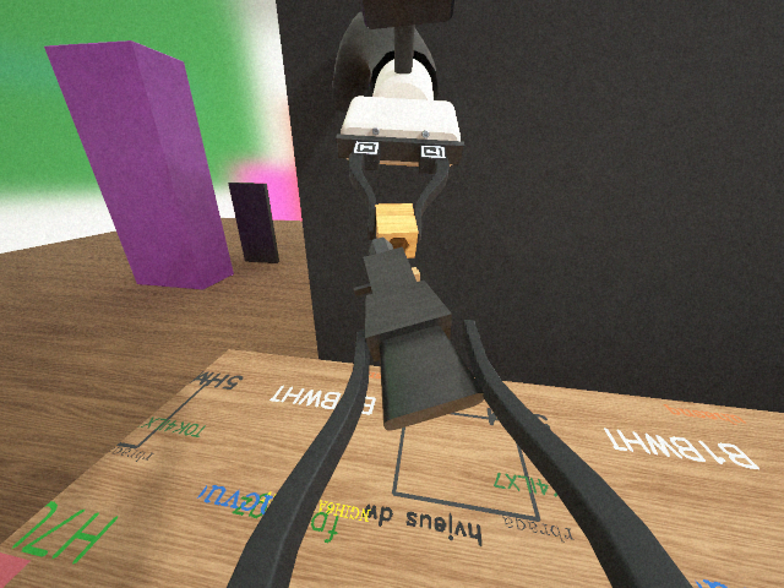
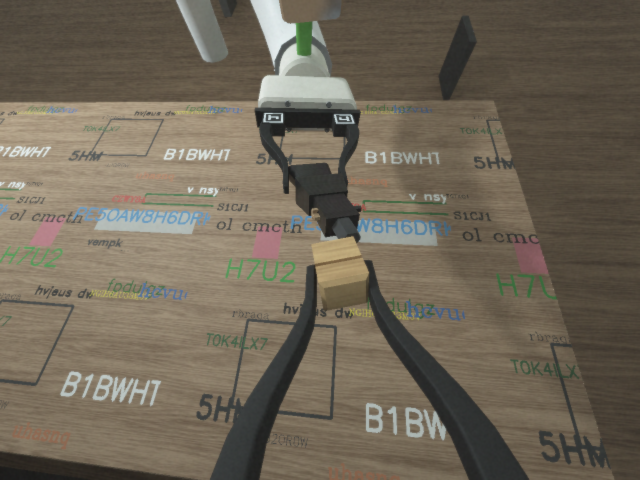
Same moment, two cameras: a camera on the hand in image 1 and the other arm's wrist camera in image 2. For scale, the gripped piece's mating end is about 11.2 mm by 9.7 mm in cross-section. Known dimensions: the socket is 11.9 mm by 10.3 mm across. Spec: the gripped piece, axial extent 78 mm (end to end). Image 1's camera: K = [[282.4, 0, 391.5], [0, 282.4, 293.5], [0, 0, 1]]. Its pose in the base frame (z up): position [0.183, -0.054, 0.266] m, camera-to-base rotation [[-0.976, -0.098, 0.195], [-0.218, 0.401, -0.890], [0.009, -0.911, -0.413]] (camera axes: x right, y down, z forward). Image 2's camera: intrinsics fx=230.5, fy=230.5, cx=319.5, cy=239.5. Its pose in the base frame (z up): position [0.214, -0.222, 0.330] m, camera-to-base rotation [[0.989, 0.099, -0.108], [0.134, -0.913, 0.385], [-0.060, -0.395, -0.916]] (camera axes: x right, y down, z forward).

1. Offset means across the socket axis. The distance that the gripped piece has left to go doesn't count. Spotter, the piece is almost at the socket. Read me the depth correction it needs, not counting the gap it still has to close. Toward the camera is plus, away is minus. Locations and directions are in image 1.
-5 mm
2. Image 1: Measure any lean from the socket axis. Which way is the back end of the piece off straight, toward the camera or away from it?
Toward the camera, by 2.8°.
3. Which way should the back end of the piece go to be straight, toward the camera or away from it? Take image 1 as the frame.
Away from the camera, by 2.8°.
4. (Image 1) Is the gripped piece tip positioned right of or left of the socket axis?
left
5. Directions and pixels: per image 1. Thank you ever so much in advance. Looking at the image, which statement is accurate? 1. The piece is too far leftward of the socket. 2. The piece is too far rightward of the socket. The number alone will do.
1
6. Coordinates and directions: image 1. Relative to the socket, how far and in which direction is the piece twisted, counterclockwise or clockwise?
It's twisted 8.8° counterclockwise.
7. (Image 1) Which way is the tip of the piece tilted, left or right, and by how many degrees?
Left, 8.7 degrees
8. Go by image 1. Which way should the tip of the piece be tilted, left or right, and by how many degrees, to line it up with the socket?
Right, 8.7 degrees
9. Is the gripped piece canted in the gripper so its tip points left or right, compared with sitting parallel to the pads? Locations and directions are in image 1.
left
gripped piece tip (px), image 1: (379, 245)
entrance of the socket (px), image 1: (397, 246)
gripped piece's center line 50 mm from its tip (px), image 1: (408, 333)
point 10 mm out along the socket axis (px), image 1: (399, 261)
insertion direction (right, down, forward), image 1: [-0.09, -0.79, 0.60]
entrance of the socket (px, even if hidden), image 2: (333, 254)
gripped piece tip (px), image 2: (351, 240)
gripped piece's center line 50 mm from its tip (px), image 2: (319, 190)
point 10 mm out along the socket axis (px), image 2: (330, 241)
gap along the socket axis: 3 mm
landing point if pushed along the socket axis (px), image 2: (352, 244)
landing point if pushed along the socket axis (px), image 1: (379, 240)
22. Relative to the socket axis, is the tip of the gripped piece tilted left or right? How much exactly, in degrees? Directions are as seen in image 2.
right, 7.4°
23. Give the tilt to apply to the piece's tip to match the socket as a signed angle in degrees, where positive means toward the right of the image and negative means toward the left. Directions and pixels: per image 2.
-7.4°
